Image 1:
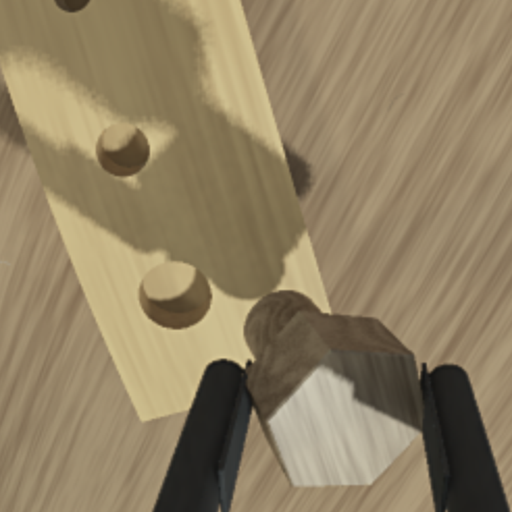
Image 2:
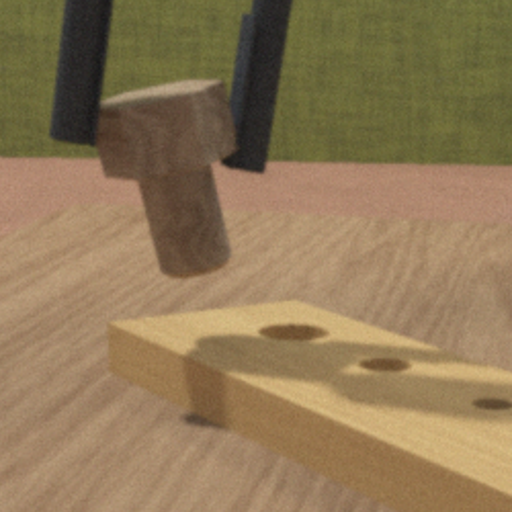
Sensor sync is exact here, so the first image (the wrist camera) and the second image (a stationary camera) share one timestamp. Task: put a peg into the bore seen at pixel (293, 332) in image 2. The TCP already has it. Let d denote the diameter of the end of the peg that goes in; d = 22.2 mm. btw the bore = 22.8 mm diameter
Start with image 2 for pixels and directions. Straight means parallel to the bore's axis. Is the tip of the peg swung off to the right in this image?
Yes.

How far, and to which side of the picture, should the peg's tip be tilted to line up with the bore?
13° to the left

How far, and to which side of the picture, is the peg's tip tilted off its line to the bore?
13° to the right

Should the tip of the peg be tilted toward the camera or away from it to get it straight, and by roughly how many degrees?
Toward the camera, 3°

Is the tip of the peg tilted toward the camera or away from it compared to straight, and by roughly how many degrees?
Away from the camera, 3°

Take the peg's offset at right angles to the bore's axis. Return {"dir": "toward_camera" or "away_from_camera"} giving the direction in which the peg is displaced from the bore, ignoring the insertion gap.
{"dir": "toward_camera"}

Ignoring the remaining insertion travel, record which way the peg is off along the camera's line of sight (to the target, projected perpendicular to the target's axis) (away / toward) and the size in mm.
Toward, 8 mm

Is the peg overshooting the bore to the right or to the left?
left
